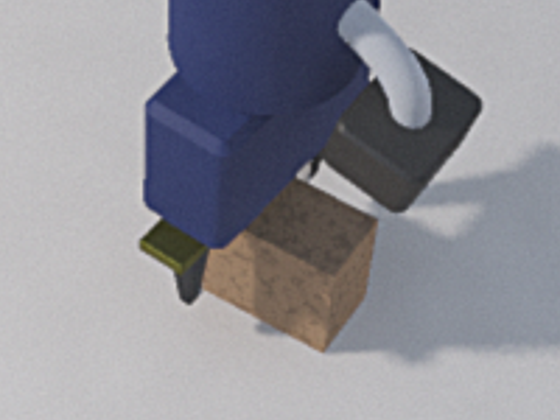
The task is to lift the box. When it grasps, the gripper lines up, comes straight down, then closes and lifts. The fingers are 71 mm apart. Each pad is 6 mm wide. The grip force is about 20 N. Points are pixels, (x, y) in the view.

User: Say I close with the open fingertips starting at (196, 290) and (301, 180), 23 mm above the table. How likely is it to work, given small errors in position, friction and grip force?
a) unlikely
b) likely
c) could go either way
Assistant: b
